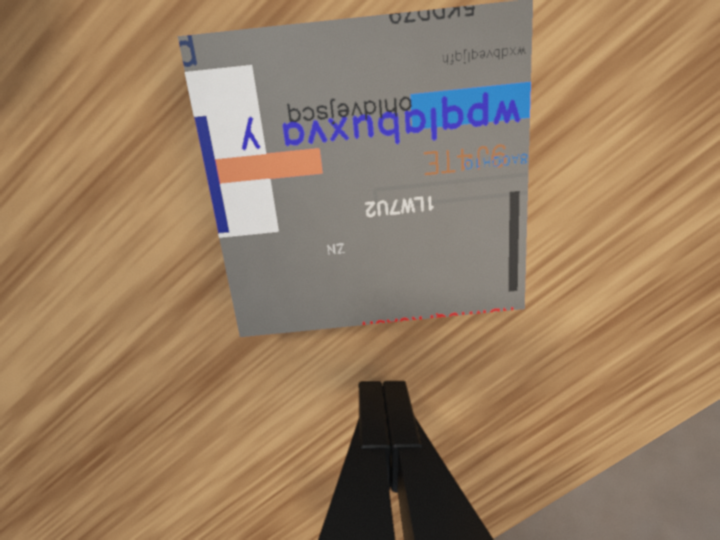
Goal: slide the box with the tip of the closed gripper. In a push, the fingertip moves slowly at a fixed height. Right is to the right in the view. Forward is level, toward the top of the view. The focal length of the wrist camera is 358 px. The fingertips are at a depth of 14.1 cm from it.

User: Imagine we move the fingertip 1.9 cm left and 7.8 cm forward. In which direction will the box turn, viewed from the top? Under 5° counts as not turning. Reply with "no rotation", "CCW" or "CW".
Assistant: CW
